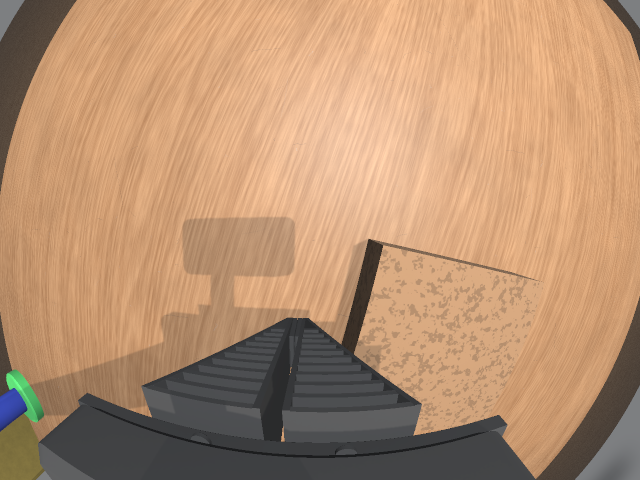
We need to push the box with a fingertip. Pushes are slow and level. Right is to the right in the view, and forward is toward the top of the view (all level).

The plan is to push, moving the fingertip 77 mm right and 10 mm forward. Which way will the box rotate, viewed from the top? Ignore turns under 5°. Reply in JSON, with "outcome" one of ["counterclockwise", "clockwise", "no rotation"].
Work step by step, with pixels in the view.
The push goes from (298, 331) to (431, 311).
In the view, it goes mostly right.
The center of mass is at (437, 347). Projected to the push's height, it's at (440, 350).
The push's line passes above the center of mass.
Pushing right, above the center of mass, turns it clockwise.
Answer: {"outcome": "clockwise"}
